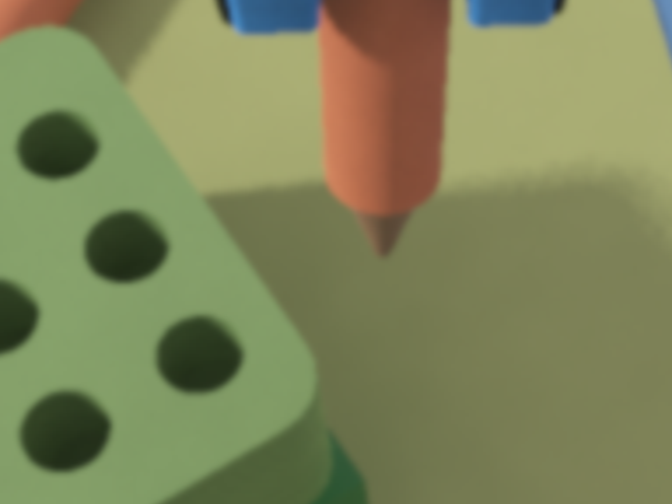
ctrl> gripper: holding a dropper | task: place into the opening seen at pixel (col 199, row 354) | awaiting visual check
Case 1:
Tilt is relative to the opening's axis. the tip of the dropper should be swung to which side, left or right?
right
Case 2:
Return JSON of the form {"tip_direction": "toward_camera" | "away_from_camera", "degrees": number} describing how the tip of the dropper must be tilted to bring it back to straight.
{"tip_direction": "away_from_camera", "degrees": 7}
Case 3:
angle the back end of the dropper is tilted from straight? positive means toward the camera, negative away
-7°
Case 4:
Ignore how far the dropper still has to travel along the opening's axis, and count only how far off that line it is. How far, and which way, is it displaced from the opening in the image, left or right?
27.3 mm right
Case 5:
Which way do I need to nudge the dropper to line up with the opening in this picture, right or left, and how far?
Left, 27.3 mm
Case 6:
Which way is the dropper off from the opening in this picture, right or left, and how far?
Right, 27.3 mm
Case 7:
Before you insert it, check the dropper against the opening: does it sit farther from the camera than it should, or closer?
Farther
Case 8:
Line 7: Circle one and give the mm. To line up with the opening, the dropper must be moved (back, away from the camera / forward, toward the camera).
Forward, toward the camera, 6.2 mm
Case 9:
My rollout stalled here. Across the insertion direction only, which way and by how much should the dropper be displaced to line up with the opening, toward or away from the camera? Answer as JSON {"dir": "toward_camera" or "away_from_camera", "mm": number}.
{"dir": "toward_camera", "mm": 6.2}
